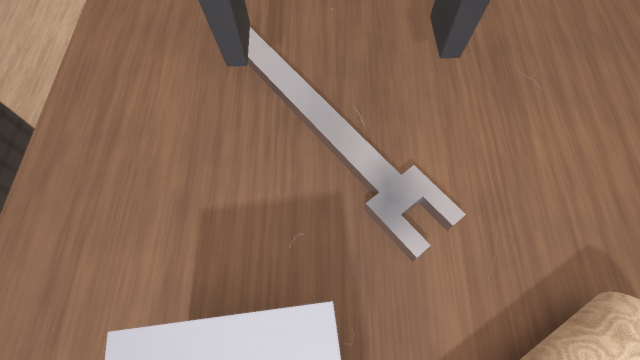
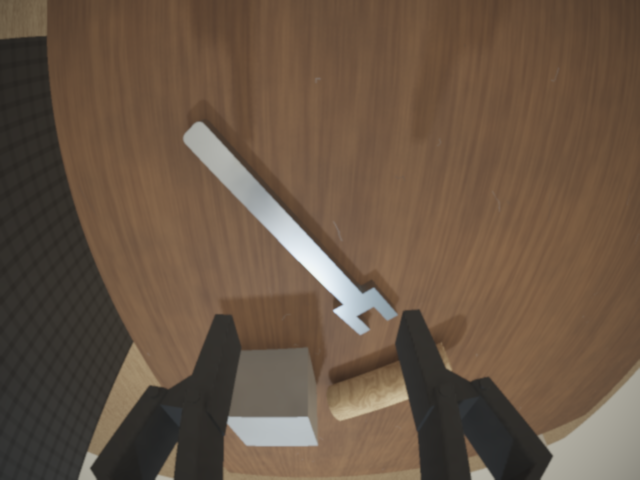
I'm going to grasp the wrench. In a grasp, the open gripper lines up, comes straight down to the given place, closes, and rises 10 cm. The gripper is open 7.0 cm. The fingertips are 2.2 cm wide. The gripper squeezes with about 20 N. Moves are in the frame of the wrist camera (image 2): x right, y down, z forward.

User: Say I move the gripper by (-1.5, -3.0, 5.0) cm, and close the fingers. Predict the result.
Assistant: It's held firmly, and lifts cleanly.
